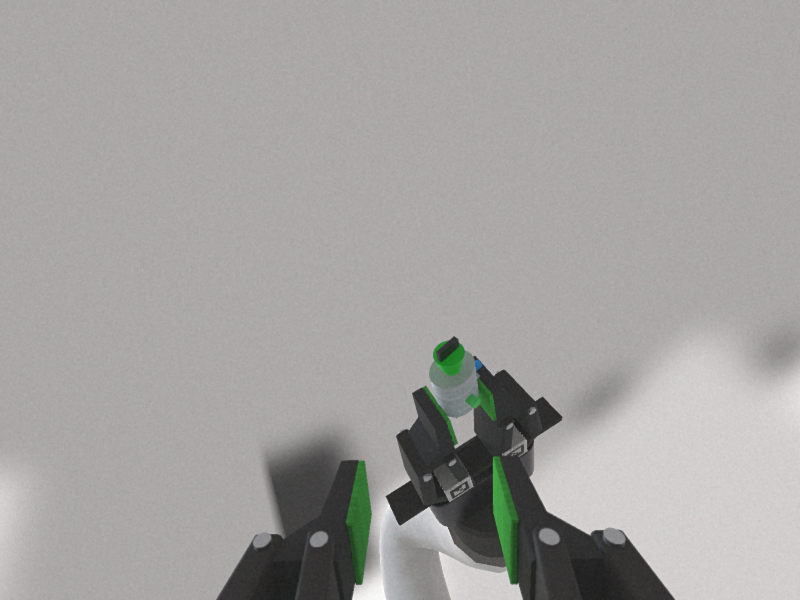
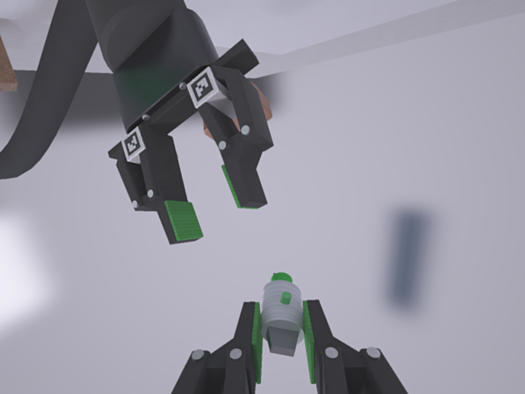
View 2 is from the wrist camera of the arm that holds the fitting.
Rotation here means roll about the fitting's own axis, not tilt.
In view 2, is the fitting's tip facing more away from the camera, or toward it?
away
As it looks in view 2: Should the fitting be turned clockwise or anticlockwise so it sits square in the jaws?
anticlockwise
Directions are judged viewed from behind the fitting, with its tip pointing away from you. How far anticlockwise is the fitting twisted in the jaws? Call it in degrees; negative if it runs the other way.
-14
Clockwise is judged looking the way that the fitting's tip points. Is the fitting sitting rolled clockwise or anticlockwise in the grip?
clockwise
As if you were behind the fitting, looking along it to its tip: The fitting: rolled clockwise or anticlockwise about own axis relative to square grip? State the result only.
clockwise
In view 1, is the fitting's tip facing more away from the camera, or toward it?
toward
